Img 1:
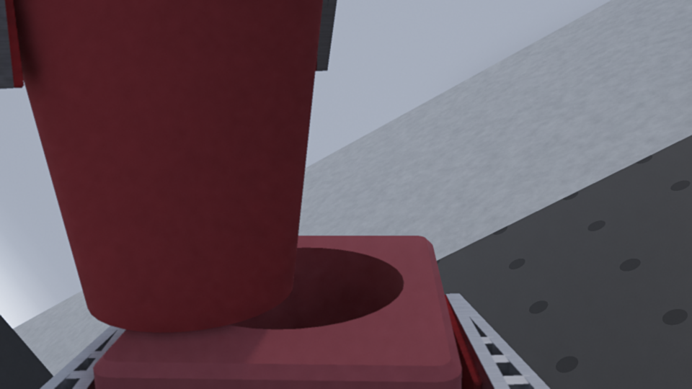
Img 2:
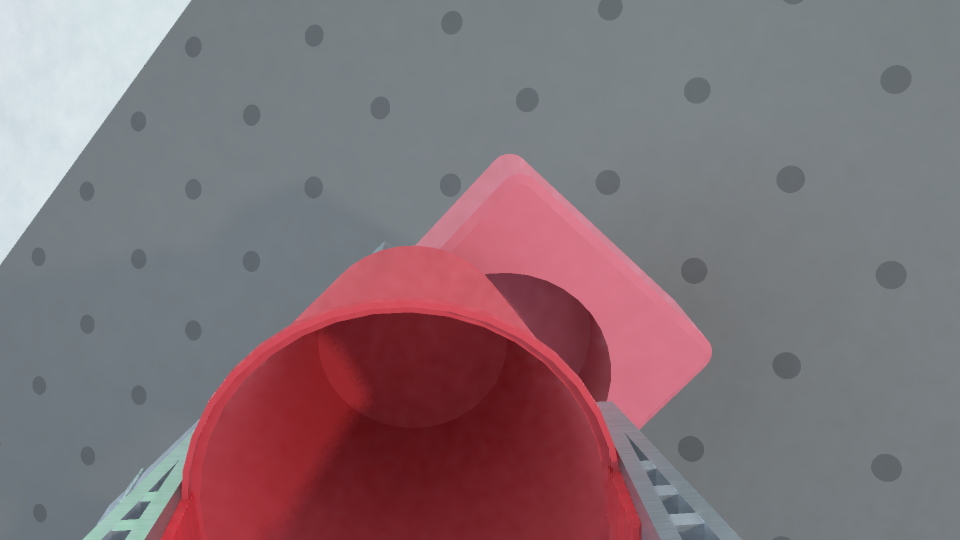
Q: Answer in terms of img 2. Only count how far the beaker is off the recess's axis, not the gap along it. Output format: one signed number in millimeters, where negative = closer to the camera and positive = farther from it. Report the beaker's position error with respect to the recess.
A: -12.1
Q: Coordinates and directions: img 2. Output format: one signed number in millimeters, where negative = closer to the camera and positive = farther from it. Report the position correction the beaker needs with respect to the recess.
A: 12.1
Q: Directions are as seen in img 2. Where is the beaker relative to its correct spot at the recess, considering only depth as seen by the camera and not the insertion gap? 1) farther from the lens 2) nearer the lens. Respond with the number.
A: 2
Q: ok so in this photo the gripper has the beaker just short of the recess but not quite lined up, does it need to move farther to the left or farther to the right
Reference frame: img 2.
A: farther to the right
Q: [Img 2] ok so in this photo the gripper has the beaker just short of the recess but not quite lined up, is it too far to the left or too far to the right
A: too far to the left
